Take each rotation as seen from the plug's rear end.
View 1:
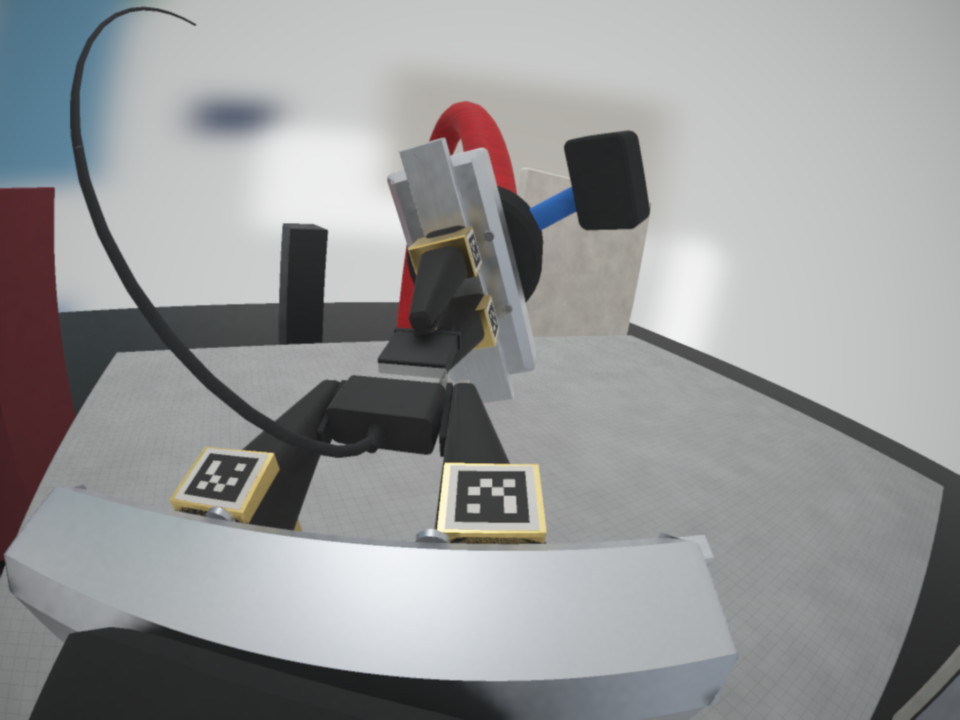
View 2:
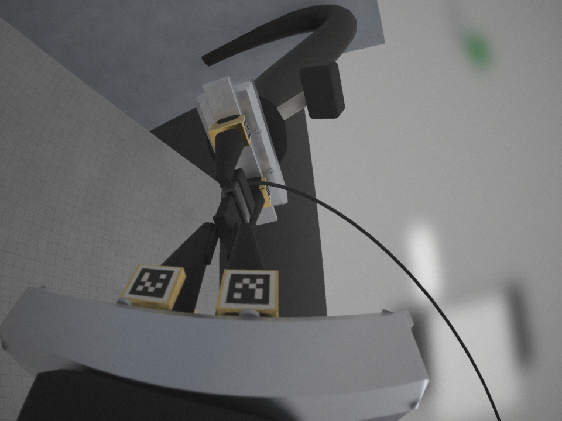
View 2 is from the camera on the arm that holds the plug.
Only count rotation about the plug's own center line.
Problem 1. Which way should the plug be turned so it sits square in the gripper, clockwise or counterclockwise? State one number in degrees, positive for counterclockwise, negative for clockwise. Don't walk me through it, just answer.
-15
